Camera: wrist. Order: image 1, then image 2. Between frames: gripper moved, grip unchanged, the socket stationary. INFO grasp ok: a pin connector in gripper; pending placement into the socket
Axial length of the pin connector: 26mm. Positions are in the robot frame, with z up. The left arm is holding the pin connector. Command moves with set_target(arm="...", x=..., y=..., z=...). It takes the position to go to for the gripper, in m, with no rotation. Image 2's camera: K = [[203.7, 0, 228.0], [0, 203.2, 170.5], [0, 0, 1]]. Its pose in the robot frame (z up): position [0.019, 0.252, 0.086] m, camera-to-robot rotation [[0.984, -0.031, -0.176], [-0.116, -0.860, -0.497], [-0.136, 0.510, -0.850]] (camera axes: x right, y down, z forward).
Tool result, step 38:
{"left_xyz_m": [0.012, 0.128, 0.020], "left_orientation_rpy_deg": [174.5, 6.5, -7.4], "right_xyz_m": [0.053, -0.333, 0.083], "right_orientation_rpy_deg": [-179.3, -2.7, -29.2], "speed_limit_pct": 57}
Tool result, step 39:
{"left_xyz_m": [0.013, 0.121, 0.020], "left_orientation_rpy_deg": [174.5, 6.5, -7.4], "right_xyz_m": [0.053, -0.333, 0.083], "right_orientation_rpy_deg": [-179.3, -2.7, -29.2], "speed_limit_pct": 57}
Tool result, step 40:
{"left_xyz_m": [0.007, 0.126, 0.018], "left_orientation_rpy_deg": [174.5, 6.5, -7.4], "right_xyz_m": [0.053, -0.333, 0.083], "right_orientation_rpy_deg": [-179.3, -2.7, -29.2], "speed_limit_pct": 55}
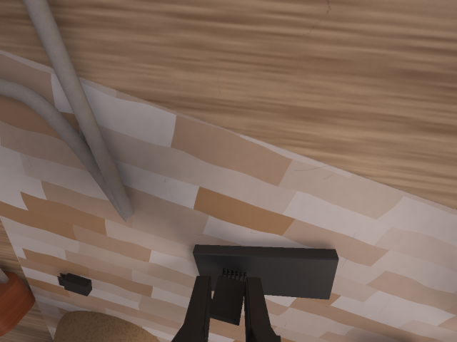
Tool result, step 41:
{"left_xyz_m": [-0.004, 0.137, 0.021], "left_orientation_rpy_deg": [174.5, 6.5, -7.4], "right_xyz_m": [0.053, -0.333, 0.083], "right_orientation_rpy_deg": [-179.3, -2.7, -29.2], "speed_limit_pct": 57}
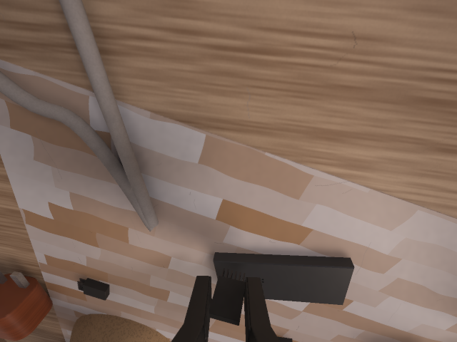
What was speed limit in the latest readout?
57%
